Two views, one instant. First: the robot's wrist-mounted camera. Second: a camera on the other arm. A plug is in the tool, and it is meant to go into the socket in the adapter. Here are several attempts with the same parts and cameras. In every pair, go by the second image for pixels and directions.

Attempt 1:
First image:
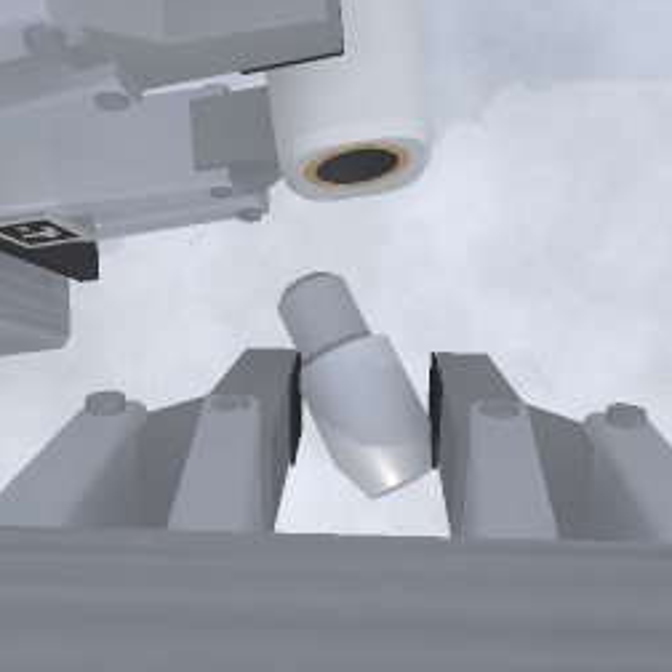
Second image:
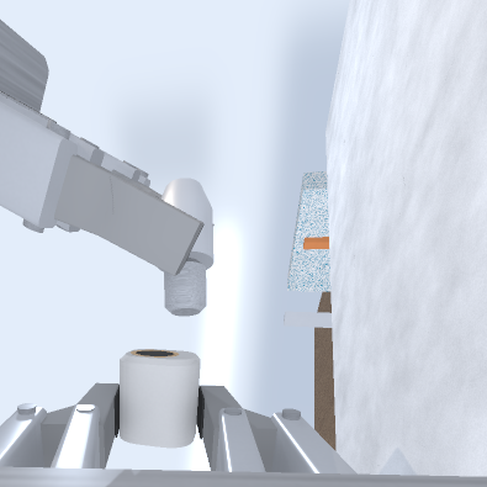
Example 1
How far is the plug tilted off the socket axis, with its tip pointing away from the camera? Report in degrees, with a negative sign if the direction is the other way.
-18

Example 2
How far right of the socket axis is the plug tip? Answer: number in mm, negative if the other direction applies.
8.8

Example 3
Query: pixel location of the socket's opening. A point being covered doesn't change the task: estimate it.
[154, 353]

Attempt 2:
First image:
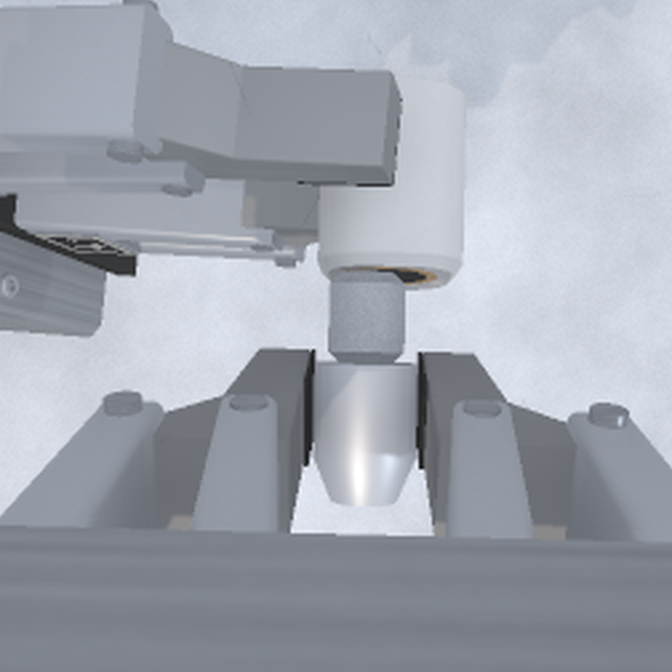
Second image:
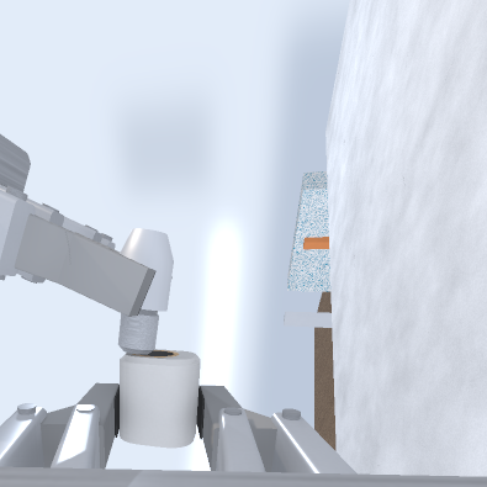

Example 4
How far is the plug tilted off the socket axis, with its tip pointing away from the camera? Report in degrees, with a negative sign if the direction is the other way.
1

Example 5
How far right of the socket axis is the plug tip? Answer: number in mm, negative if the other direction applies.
-6.2

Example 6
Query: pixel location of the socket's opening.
[154, 353]
